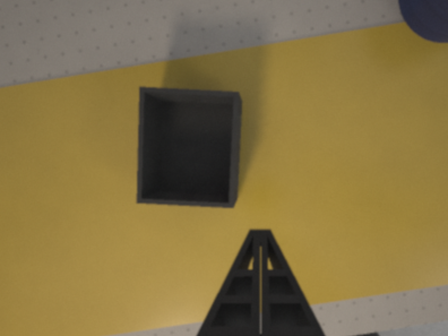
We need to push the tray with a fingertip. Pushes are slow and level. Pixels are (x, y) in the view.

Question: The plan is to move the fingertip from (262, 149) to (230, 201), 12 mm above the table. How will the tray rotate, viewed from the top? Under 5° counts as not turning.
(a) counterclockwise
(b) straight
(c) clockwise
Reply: c
